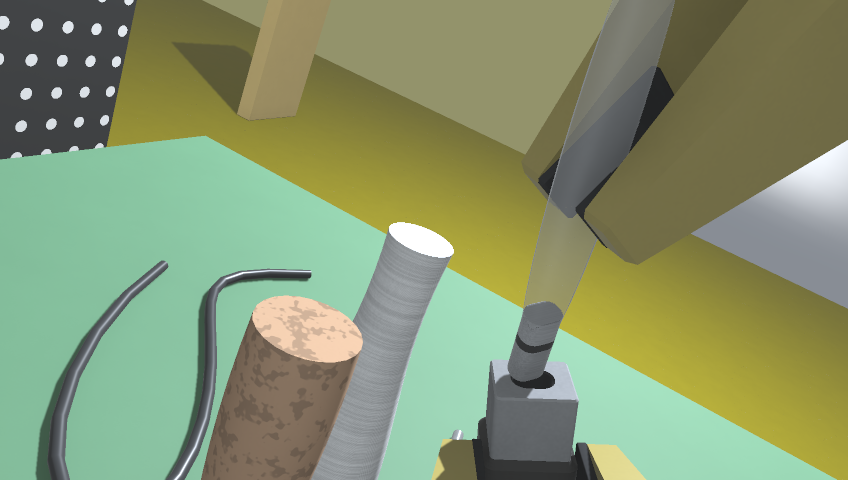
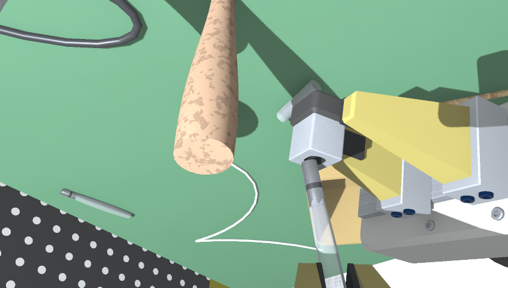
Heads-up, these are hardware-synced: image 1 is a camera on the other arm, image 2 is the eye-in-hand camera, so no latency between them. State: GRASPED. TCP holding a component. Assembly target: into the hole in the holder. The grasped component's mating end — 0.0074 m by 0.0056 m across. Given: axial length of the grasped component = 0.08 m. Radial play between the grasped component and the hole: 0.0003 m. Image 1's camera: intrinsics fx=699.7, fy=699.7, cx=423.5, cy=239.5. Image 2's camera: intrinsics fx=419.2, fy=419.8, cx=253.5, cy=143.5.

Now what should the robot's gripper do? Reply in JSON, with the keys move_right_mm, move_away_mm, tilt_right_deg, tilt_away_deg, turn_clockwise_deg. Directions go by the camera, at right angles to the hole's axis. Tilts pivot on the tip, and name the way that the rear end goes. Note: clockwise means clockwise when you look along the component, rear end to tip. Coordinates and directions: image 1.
{"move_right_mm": 1.7, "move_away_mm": -1.4, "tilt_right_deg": -8, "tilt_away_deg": 16, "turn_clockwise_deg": 25}
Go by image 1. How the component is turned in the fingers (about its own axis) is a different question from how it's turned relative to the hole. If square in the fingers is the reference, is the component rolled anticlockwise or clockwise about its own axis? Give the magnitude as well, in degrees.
0.7° clockwise
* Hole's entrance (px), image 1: [532, 378]
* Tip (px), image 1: [525, 369]
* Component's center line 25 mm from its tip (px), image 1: [554, 279]
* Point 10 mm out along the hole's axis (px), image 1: [537, 334]
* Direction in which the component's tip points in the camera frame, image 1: [-0.12, 0.76, 0.64]
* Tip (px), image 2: [308, 162]
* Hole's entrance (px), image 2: [314, 160]
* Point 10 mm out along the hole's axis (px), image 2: [311, 186]
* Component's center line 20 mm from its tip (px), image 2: [319, 215]
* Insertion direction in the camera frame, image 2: [0.16, -0.91, 0.39]
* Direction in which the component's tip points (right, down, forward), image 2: [-0.15, -0.92, 0.35]
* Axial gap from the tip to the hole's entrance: 1.0 mm
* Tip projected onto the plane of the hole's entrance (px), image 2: [308, 160]
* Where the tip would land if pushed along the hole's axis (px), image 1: [524, 373]
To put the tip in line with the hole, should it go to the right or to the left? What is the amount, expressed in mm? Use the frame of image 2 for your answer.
2.1 mm right
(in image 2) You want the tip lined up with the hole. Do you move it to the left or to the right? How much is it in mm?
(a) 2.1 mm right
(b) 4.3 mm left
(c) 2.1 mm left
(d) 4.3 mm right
a
